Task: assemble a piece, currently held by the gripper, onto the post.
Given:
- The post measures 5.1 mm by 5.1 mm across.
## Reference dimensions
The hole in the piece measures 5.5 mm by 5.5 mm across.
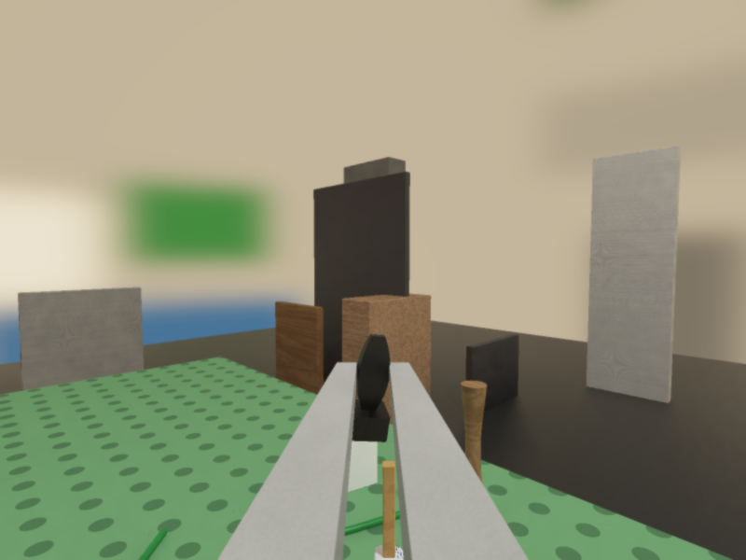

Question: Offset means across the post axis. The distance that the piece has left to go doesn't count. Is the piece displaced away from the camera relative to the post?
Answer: No
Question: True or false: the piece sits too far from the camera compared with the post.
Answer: False
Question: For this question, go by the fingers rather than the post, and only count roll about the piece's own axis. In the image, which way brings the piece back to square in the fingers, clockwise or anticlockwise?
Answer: clockwise
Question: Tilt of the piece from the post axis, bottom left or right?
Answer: Left
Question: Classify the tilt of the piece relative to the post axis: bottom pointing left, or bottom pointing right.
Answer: Left
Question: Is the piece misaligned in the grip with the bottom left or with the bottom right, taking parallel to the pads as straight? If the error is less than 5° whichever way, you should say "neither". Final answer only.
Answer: Left
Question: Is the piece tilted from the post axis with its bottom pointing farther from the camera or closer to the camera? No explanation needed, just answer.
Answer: Farther
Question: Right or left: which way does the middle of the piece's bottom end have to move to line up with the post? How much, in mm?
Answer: 9.7 mm right
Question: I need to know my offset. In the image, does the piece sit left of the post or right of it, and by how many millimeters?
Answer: Left of it, 9.7 mm
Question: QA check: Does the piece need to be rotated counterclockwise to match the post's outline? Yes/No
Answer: No
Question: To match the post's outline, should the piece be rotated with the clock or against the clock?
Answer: with
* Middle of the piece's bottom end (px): [364, 431]
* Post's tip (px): [389, 464]
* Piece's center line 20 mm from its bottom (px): [371, 383]
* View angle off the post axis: 63°
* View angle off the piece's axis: 62°
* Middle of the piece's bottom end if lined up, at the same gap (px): [389, 422]
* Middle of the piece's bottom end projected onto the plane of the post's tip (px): [364, 476]
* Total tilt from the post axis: 9°
